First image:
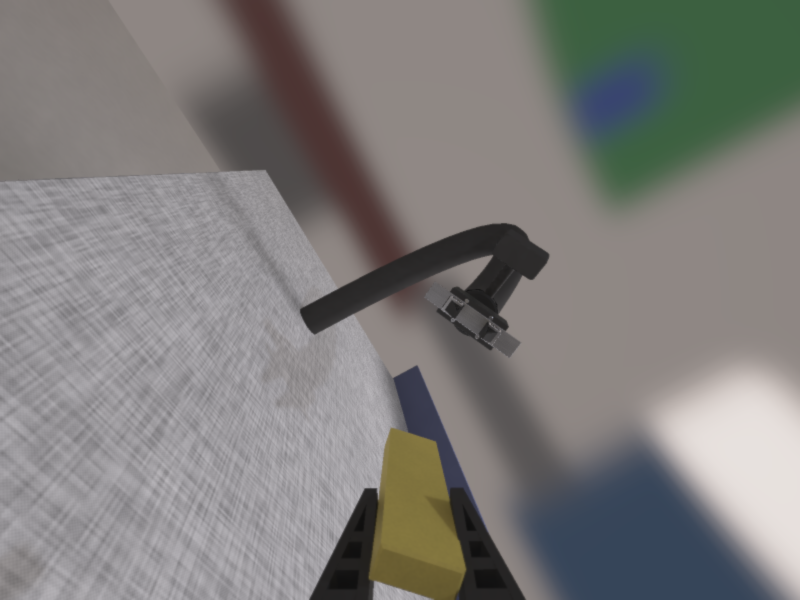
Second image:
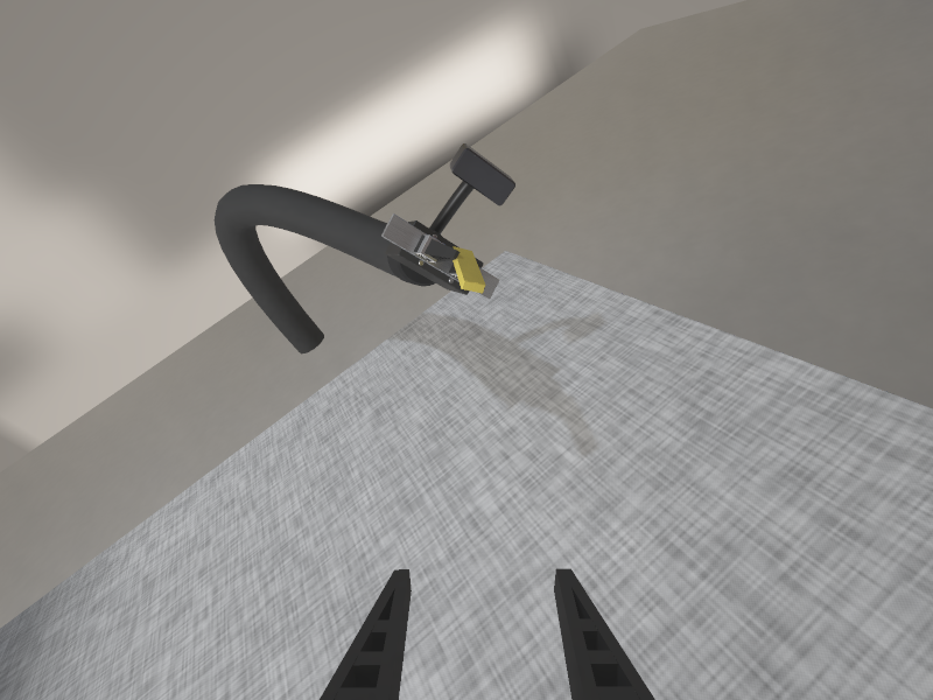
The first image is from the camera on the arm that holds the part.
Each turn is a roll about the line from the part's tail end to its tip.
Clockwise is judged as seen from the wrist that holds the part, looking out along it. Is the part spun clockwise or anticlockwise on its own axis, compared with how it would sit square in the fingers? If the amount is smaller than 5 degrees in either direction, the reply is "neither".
Clockwise
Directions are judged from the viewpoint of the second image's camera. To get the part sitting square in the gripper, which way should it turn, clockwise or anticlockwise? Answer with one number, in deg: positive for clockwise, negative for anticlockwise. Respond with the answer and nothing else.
18
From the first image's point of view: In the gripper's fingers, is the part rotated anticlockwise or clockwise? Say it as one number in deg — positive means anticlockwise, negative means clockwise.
-18
